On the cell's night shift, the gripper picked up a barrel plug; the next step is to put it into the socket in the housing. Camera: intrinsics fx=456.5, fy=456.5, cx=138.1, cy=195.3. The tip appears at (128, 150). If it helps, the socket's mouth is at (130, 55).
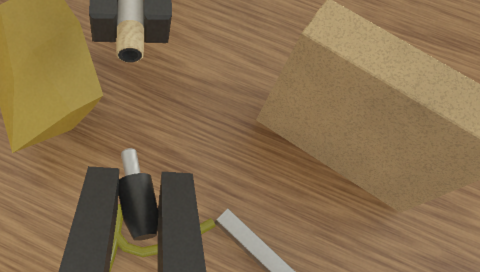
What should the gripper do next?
Swing the barrel plug's tail end 11 degrees left, pivoting on its tip. Shift the barrel plug 3.1 mm away from the camera. Then push it straight in.
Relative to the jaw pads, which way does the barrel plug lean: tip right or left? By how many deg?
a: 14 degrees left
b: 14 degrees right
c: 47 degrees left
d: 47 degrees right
a
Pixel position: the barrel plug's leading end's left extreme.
(122, 151)
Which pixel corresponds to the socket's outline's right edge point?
(138, 55)
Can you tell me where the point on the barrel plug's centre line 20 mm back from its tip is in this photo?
(138, 204)
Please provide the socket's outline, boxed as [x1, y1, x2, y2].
[121, 50, 138, 60]
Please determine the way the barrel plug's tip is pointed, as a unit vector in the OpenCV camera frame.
[-0.18, -0.94, 0.29]
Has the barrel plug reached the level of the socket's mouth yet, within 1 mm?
no
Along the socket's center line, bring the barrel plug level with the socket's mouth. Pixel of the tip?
(129, 50)
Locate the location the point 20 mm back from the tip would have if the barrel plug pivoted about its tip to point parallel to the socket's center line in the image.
(127, 205)
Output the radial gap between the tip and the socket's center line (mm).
3.1
